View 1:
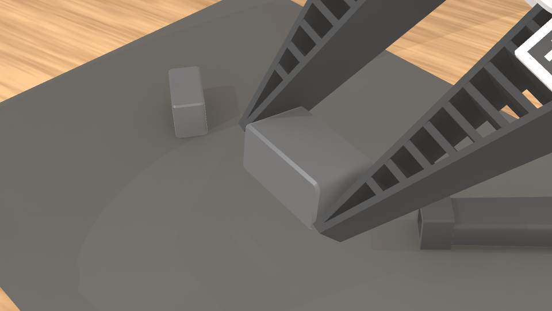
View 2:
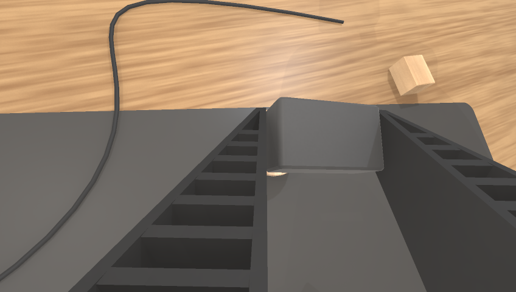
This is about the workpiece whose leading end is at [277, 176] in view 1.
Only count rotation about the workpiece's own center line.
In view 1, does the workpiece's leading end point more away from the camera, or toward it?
Toward
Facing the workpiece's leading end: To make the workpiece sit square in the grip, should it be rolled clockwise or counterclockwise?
Clockwise
